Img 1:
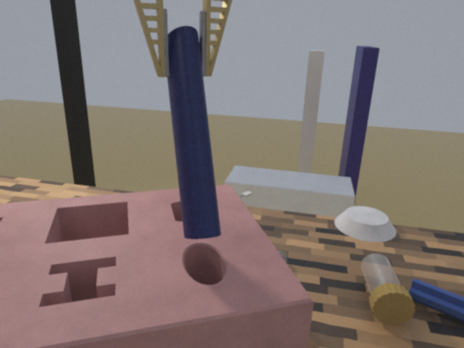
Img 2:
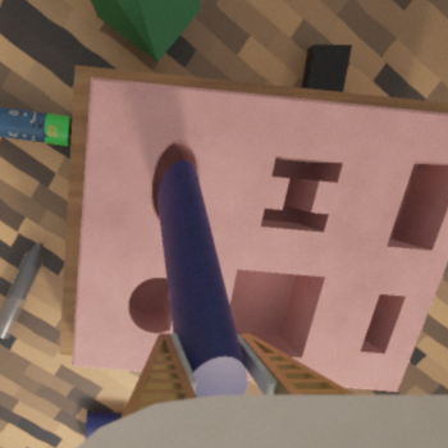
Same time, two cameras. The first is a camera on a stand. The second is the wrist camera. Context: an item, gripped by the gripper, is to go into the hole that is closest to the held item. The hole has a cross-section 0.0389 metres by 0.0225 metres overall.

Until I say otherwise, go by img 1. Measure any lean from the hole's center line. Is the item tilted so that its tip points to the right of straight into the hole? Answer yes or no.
yes
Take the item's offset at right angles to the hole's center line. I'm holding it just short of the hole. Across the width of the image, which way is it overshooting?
To the left.
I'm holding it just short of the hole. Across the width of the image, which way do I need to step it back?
To the right.
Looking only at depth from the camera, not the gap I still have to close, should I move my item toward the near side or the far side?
Toward the near side.
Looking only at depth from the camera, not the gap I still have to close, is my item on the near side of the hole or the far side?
It's on the far side.
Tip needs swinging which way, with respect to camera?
Away from the camera.
